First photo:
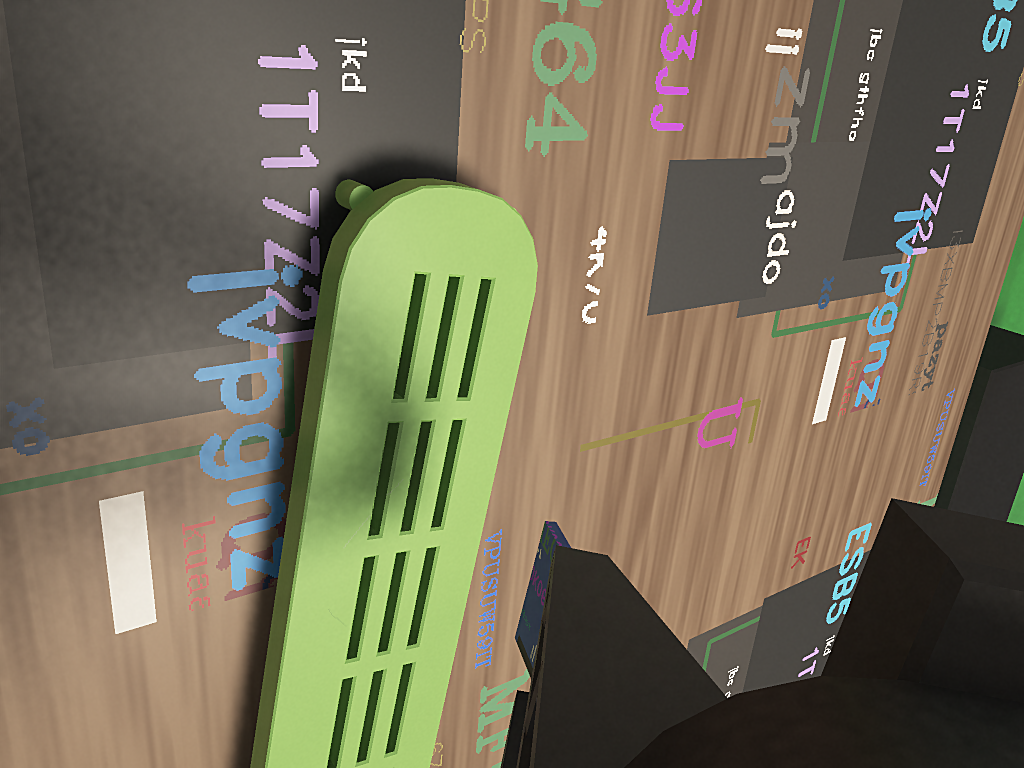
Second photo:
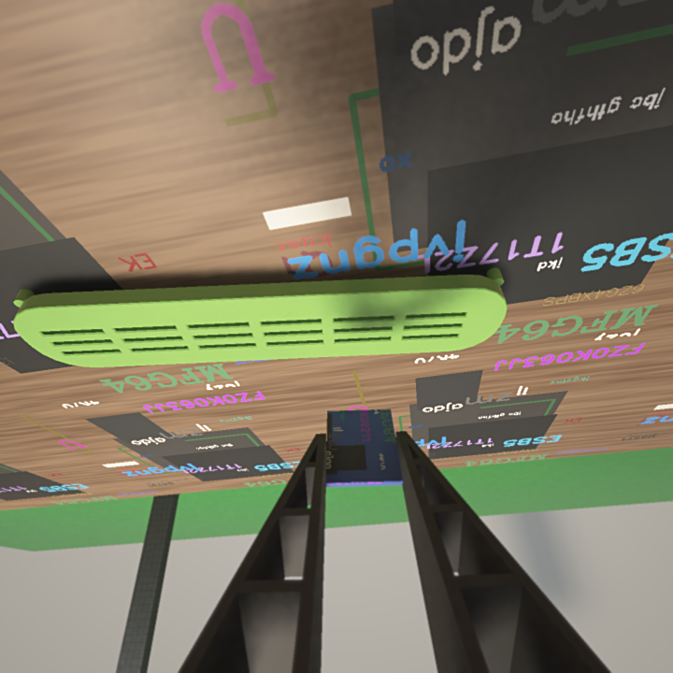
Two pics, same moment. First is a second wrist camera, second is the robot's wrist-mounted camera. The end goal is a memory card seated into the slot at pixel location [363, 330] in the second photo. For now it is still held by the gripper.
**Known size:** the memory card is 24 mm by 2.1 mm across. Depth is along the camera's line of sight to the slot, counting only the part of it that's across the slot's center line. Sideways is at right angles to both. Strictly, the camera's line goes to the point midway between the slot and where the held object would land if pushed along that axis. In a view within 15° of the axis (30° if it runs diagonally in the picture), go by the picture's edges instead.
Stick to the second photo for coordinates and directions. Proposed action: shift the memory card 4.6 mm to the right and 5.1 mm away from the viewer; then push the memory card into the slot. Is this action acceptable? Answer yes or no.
No. That move goes the wrong way. Tilt the memory card's rear end 21.6° away from the viewer, pivoting on its leading end. Move the memory card 4.6 mm to the right and 5.1 mm toward the viewer. Then push it straight in.
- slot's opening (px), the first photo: [417, 478]
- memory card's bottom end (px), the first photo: [534, 580]
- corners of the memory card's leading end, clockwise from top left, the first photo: [544, 520], [555, 521], [525, 637], [514, 637]
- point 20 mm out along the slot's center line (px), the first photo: [471, 525]
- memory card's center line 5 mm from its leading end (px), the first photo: [542, 596]
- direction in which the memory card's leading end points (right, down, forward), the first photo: [-0.24, -0.36, 0.90]
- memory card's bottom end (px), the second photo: [358, 411]
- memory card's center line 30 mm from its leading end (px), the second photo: [363, 478]
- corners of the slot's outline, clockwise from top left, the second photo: [334, 329], [392, 327], [392, 330], [334, 333]
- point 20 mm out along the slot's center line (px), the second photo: [367, 371]
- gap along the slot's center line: 33.9 mm
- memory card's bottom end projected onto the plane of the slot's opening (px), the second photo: [353, 338]
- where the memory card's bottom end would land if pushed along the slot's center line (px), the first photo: [436, 495]
